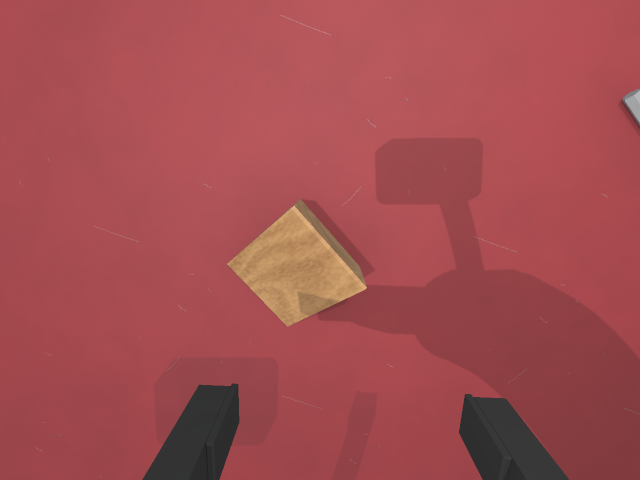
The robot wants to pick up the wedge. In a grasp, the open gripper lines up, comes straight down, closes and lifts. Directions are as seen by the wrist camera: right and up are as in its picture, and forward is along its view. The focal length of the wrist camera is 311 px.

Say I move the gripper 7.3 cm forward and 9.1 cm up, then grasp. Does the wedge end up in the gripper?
No.

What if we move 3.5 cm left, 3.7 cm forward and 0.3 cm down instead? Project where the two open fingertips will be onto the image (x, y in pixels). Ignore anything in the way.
[182, 364] and [342, 371]

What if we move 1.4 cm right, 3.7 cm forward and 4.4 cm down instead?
[292, 458] and [454, 466]
